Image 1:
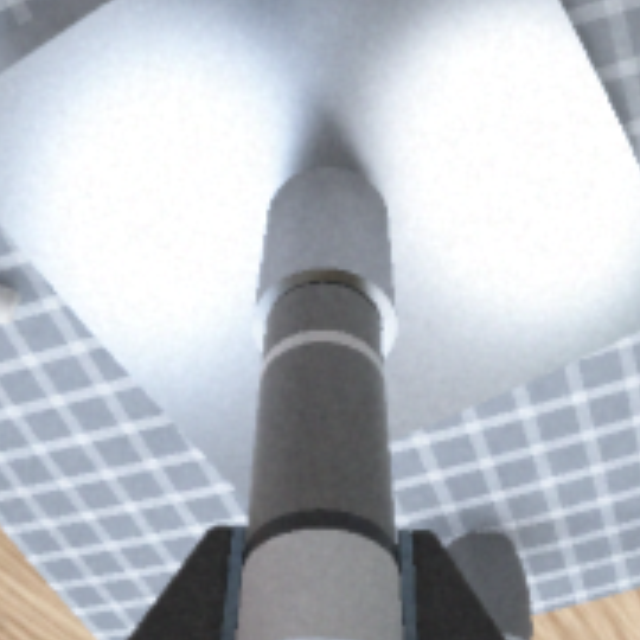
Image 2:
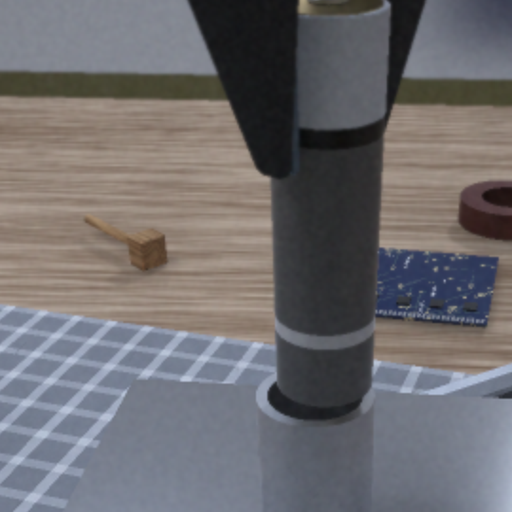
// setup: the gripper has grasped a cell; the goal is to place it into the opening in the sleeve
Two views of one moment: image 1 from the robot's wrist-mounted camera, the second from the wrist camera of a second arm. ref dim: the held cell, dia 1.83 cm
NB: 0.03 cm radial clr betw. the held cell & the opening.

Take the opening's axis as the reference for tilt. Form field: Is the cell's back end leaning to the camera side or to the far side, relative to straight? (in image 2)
The back end leans 2° to the camera side.
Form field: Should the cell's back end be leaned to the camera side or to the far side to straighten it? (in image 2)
The back end should be leaned 2° to the far side.
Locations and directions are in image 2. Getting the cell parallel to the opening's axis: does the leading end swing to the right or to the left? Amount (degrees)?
Right, 1°
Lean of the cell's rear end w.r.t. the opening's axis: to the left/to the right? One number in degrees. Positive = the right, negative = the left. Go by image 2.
1
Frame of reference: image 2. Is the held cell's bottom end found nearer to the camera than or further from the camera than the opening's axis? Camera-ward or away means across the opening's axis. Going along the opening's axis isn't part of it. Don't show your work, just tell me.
Nearer
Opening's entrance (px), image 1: (324, 328)
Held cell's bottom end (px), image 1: (322, 330)
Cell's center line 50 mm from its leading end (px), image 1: (320, 581)
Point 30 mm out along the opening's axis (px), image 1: (320, 460)
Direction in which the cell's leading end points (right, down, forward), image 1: [0.00, -0.48, 0.88]
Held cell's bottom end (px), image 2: (324, 381)
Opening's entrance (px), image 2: (315, 394)
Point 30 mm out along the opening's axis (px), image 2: (313, 246)
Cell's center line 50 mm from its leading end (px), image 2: (326, 109)
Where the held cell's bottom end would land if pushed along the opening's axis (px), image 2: (324, 397)
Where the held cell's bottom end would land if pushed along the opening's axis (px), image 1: (323, 317)
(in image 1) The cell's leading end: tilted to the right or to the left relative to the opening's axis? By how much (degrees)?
Left, 1°
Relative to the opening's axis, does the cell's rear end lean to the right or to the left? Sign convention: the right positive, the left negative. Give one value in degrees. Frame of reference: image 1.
1
